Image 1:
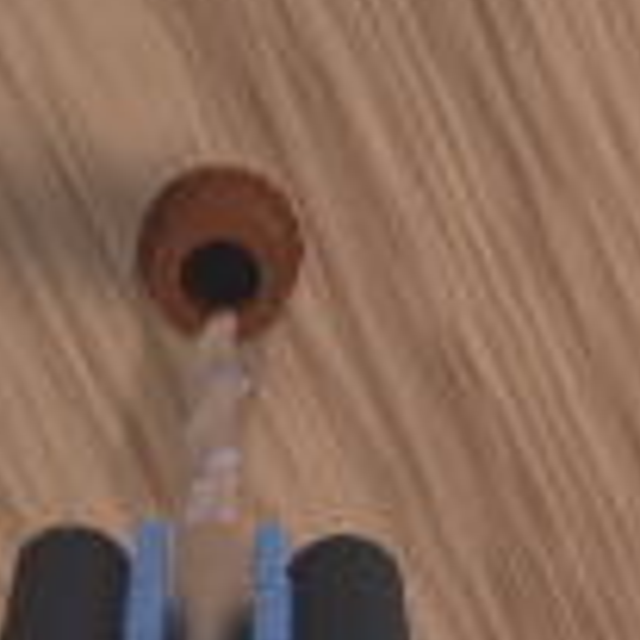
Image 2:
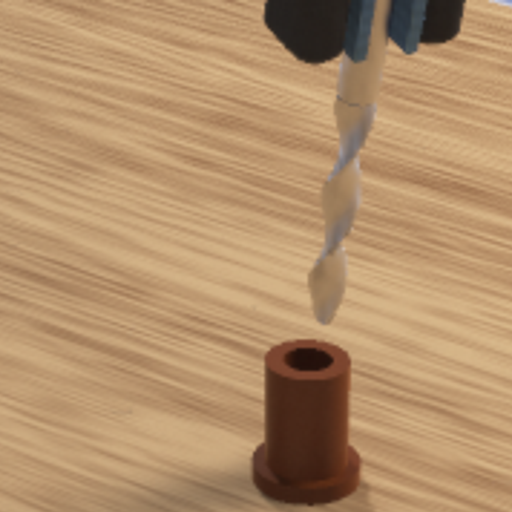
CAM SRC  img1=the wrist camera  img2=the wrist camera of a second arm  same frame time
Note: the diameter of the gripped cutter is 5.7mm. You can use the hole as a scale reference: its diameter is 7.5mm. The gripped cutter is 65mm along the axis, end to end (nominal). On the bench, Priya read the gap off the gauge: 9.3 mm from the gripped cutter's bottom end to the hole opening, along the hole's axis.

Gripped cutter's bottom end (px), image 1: x=217, y=339
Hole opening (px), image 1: x=219, y=279
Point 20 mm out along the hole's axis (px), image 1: x=218, y=320
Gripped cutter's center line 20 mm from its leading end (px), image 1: x=213, y=446
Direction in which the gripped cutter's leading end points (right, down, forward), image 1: [0.00, -0.46, 0.89]
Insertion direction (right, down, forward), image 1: [-0.01, -0.24, 0.97]
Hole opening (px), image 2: x=308, y=359
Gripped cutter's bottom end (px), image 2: x=321, y=313
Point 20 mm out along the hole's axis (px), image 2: x=309, y=233
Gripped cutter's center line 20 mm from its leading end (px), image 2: x=340, y=197
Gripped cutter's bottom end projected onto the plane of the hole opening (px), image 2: x=320, y=370
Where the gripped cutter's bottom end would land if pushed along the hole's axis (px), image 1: x=218, y=319
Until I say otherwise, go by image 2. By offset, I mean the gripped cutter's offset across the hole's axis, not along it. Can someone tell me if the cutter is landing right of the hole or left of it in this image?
It's landing right of it.
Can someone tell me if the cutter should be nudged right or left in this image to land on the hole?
It should be nudged left.
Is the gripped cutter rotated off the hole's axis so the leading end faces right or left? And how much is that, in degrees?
7° left
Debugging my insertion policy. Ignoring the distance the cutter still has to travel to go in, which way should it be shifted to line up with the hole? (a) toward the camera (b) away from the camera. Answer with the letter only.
b
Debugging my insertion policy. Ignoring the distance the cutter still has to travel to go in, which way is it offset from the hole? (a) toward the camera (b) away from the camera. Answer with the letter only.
a
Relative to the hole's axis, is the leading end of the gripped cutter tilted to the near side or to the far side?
Far side
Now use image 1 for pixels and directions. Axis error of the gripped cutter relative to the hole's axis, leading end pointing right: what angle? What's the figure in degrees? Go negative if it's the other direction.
1
